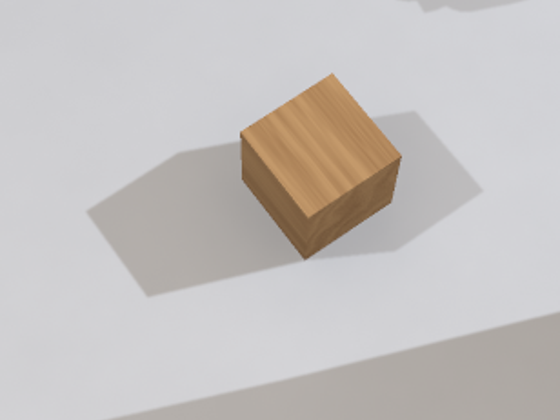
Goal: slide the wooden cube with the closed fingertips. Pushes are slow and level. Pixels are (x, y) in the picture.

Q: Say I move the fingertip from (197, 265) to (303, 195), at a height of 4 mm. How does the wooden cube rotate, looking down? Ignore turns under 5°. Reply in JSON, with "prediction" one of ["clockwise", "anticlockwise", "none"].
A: {"prediction": "none"}
